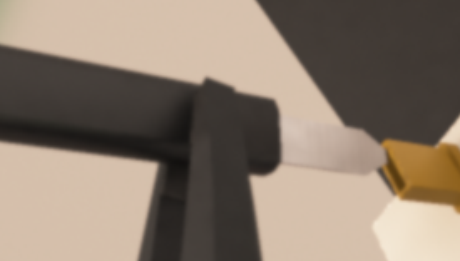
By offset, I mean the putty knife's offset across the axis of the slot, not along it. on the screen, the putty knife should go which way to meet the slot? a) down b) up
a

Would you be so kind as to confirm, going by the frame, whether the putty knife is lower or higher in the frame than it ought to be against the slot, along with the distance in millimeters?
Higher, 3.1 mm

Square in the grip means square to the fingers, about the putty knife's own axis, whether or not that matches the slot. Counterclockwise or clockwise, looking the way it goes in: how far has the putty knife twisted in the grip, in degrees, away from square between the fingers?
clockwise, 26 degrees

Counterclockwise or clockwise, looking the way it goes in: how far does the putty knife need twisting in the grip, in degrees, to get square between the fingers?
counterclockwise, 26 degrees

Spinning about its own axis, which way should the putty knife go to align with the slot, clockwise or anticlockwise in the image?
It should go anticlockwise.

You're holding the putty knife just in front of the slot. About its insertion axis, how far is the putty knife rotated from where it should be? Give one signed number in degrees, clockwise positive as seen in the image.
+26°

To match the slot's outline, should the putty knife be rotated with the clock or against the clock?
against
